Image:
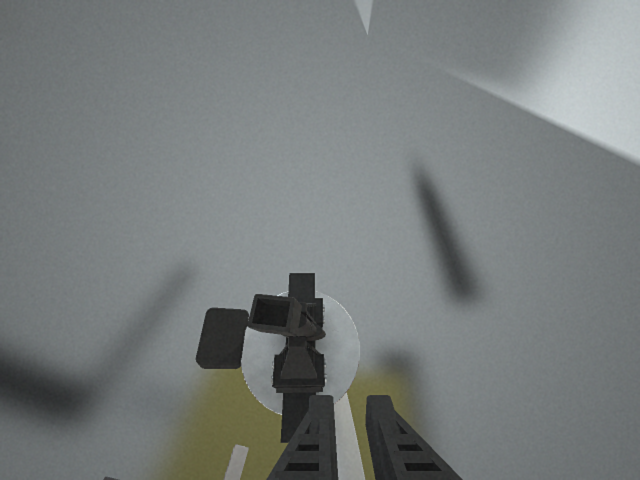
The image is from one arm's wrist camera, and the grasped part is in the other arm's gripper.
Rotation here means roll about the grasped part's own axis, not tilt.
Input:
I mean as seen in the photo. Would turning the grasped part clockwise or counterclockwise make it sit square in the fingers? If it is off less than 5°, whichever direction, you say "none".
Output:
counterclockwise
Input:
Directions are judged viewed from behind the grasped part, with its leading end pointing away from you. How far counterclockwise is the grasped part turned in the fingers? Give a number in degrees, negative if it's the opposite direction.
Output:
+9
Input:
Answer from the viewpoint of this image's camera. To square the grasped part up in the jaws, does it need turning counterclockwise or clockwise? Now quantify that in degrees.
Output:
counterclockwise, 9°
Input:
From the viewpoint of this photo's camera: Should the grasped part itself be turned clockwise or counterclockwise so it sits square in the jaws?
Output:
counterclockwise
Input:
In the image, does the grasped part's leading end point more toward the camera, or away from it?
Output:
toward
